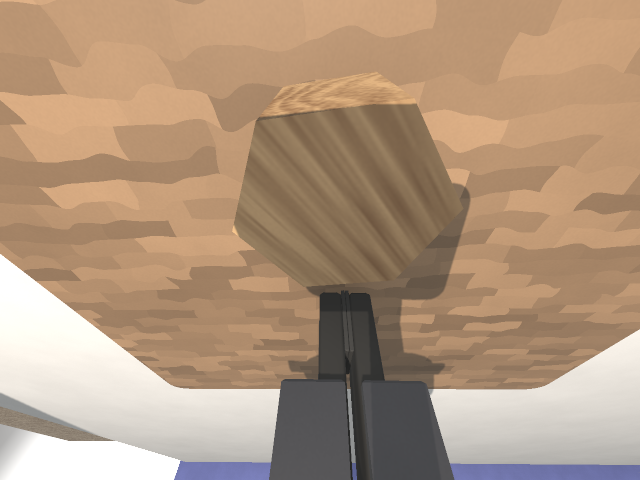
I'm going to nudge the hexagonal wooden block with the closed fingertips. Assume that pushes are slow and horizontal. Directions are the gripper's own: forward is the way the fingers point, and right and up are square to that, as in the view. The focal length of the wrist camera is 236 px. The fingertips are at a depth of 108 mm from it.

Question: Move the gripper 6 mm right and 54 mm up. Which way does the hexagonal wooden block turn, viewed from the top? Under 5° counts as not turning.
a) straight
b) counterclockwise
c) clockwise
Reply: b
